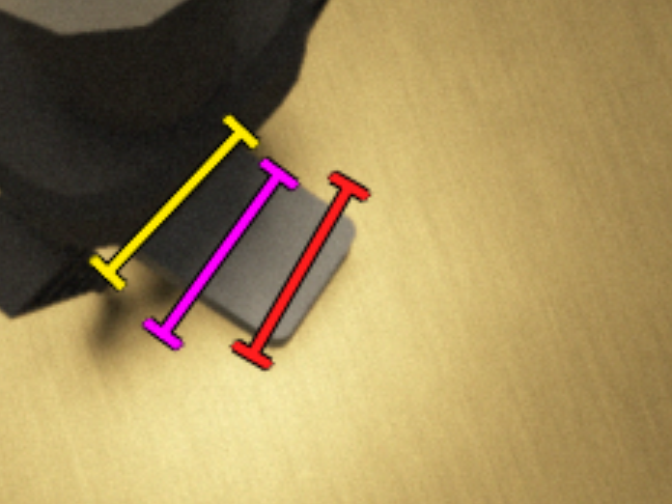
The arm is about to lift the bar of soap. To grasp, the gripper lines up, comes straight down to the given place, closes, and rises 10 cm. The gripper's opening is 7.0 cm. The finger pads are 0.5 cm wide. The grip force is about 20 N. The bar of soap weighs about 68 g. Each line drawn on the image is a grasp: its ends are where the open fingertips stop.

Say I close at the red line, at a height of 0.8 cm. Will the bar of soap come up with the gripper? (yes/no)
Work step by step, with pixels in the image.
Open fingertips: (252, 354) and (349, 186)
Way in: clear.
The fingers overlap it by 1.4 cm from their tips.
Width at the pads: 4.9 cm
Once gripped, the pads press on it head-on.
Weight: about 68 g
Center of mass: (229, 233), 2.8 cm horizontally from the middle of where it's gripped
The pads can hold that.
Answer: yes
